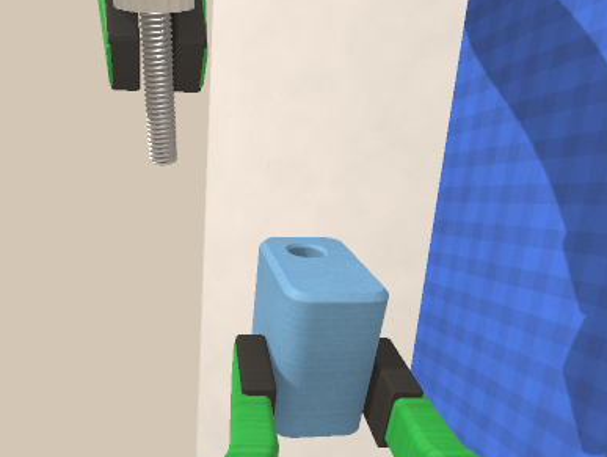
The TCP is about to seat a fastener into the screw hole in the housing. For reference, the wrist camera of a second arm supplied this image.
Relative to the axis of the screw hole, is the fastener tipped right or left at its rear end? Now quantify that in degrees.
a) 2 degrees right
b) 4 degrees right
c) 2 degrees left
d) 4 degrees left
c

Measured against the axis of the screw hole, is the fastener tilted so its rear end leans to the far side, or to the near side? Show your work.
If it were straight, the fastener would be seen about 79° from end-on
It's seen about 69° from end-on
Its rear end leans 79 - 69 = 10° to the near side, so its tip points to the far side
Answer: near side

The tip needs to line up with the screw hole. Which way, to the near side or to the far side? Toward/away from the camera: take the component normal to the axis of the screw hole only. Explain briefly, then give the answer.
Tip at (163, 160), screw hole at (306, 250)
Gap along the axis ≈ 10.2 mm
Pushed straight in, it lands at (163, 208)
Its miss has a component of 33.2 px to the far side
Scale that way ≈ 1.51 px/mm
Offset = 33.2 / 1.51 = 22.0 mm
Answer: near side

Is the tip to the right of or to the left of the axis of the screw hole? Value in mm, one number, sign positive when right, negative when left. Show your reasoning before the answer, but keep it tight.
Tip at (163, 160), screw hole at (306, 250)
Gap along the axis ≈ 10.2 mm
Pushed straight in, it lands at (163, 208)
Its miss has a component of 144.0 px left
Scale that way ≈ 4.88 px/mm
Offset = 144.0 / 4.88 = 29.5 mm
Answer: -29.5

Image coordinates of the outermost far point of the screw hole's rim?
(304, 244)

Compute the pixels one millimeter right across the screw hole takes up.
5.3
